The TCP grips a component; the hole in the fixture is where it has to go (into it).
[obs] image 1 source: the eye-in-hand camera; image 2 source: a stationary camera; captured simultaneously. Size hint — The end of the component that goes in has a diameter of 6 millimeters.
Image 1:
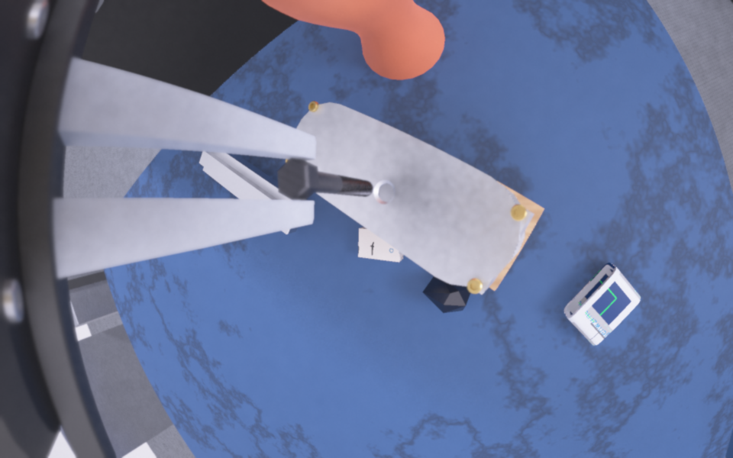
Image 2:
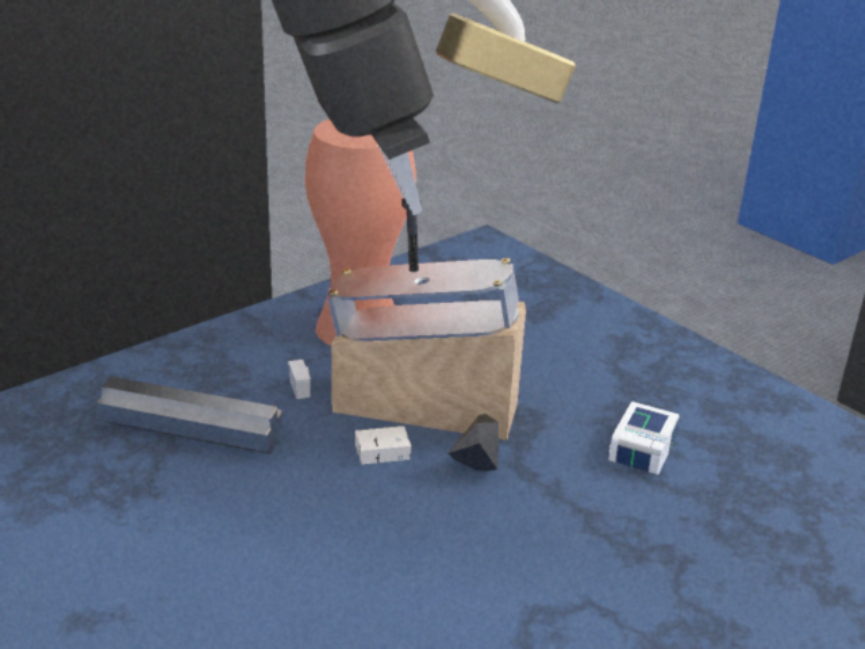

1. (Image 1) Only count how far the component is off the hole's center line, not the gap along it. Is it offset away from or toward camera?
Away
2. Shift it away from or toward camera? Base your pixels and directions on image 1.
Toward
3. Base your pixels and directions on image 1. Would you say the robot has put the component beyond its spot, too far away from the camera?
Yes
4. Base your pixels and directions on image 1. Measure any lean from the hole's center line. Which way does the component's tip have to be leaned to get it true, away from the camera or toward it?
Toward
